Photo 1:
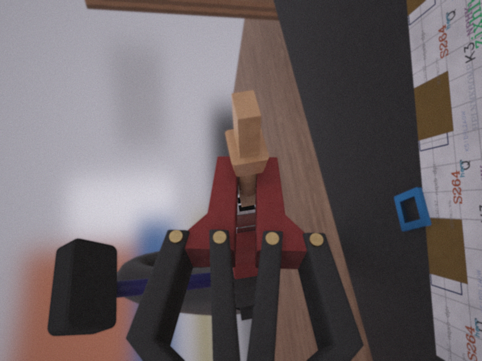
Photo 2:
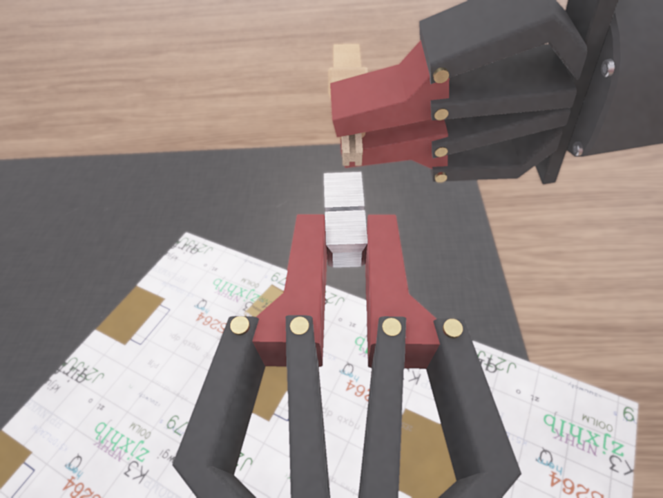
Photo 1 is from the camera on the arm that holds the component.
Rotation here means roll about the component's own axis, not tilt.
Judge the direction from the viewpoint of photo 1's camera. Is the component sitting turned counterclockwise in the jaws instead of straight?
Yes
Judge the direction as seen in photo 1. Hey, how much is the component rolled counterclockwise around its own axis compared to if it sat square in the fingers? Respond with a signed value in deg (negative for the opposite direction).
12.2
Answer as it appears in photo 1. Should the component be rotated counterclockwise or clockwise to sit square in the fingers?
Clockwise
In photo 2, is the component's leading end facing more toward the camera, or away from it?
Toward
